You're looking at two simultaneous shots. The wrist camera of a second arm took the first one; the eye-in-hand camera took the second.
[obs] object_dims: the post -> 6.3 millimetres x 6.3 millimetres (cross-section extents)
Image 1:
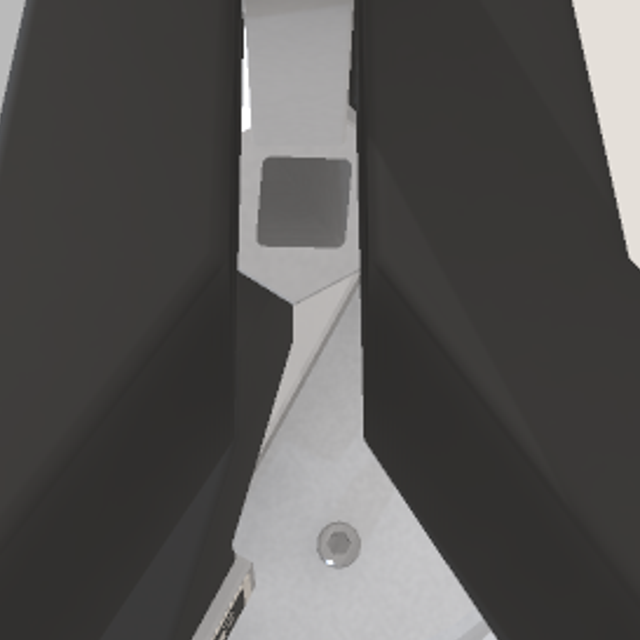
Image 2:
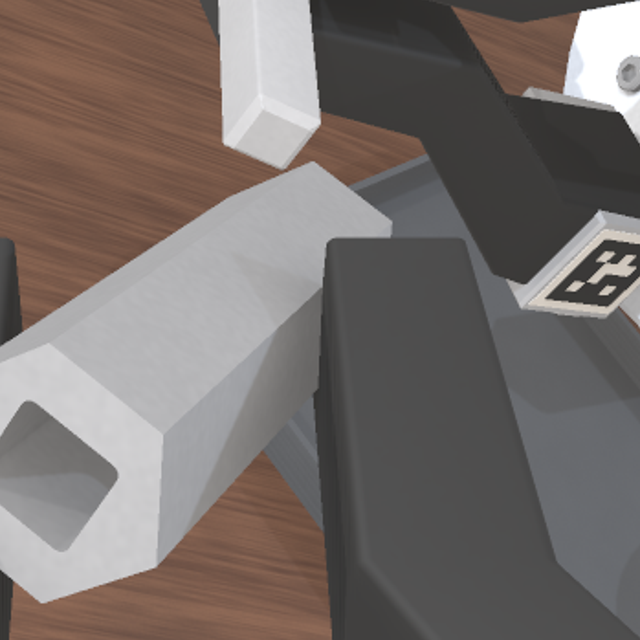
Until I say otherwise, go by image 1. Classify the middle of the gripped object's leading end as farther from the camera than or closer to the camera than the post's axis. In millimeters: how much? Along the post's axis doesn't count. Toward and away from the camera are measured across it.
closer, 2.9 mm
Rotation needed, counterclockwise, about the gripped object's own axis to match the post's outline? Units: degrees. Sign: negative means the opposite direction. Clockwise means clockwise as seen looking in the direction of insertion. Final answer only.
-1.4
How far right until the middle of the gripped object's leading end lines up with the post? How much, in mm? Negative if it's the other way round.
-0.4
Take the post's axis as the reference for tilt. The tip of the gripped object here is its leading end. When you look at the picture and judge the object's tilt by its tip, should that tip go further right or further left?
The tip should go further left.
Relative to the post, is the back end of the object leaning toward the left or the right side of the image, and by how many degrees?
Toward the left side, 11.8 degrees
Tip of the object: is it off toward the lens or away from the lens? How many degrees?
Toward the lens, 33.1°
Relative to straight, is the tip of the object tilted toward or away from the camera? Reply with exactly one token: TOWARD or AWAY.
TOWARD
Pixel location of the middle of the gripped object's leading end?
(304,202)
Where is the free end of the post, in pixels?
(298,105)
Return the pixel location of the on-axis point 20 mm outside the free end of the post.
(298,196)
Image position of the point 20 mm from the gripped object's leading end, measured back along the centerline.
(254,139)
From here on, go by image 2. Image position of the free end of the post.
(272,138)
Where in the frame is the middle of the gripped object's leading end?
(306,255)
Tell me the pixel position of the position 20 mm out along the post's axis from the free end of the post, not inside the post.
(283,305)
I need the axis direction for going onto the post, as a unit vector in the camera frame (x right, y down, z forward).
[0.00, -0.72, 0.69]
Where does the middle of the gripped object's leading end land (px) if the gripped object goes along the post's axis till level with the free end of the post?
(298,154)
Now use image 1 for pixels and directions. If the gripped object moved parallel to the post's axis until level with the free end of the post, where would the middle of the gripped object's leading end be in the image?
(304,145)
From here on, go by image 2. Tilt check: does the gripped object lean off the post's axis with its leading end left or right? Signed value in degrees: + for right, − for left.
18.7
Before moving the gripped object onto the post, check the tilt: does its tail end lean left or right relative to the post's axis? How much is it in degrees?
left, 18.7°
